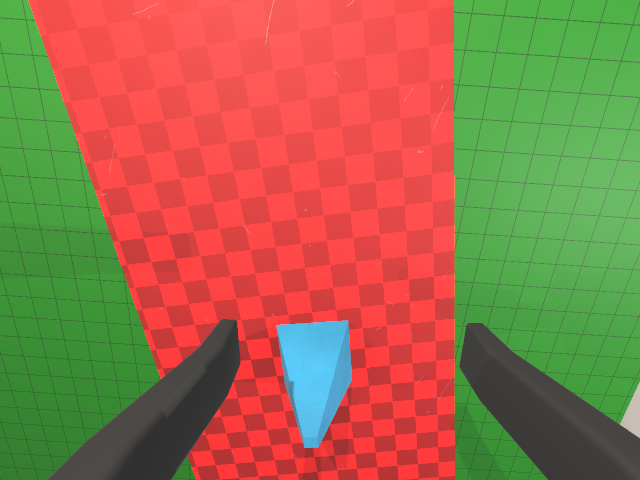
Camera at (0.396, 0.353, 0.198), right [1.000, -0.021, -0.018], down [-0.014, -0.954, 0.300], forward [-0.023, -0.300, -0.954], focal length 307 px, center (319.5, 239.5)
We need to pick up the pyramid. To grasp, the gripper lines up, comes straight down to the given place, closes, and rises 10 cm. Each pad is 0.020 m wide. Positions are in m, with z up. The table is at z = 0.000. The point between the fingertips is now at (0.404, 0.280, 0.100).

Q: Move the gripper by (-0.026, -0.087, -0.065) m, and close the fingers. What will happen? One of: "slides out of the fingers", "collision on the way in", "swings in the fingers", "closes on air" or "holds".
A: holds

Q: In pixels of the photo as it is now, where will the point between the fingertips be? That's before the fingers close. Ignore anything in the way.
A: (302, 394)

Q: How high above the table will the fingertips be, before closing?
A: 0.035 m

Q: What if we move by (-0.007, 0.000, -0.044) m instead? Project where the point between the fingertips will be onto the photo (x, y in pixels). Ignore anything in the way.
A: (330, 291)

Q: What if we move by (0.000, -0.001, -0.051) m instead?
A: (342, 286)
